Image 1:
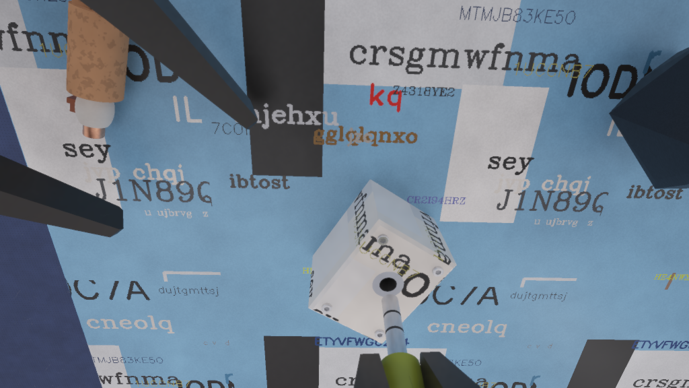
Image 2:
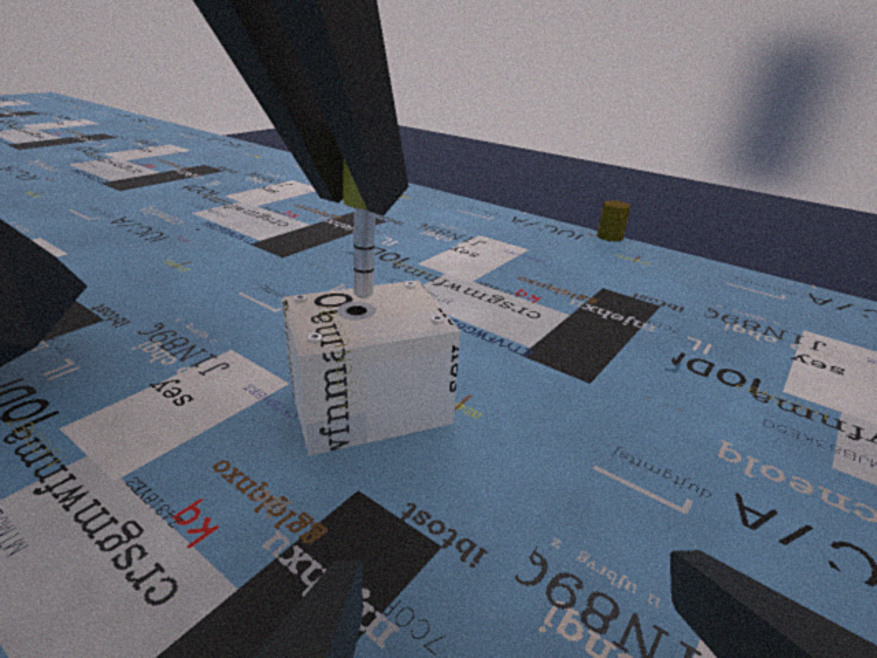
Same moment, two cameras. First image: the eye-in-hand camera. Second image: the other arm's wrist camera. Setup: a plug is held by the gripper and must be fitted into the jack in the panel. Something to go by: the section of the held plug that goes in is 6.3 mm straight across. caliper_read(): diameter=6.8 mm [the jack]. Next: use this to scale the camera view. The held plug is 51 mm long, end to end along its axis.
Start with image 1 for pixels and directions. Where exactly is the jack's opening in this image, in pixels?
x=388, y=284
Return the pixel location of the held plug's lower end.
x=389, y=298
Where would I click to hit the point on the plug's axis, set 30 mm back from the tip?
x=399, y=366
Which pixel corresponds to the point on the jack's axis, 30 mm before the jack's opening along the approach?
x=400, y=345
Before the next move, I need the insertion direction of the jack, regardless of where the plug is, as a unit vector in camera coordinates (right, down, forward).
[-0.02, -0.43, 0.90]
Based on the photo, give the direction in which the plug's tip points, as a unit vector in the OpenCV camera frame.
[0.00, -0.46, 0.89]
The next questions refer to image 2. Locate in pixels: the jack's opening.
x=356, y=310
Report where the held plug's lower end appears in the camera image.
x=363, y=295
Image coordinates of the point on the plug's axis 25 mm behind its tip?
x=364, y=219
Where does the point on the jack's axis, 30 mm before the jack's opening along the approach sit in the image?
x=353, y=219
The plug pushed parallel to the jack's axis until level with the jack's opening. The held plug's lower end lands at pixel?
x=363, y=306
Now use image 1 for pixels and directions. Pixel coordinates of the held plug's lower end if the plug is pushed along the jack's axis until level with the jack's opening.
x=388, y=292
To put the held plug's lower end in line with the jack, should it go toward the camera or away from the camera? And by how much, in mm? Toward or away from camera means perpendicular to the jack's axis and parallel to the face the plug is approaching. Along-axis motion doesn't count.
Toward, 3.6 mm
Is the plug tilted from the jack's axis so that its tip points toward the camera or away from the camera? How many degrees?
Toward, 1°
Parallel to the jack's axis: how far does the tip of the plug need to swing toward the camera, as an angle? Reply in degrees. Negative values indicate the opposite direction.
-1
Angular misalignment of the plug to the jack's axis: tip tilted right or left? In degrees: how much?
Right, 2°
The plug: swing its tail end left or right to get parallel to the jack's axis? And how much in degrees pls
Right, 2°
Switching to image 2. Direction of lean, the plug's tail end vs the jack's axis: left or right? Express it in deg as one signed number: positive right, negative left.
2
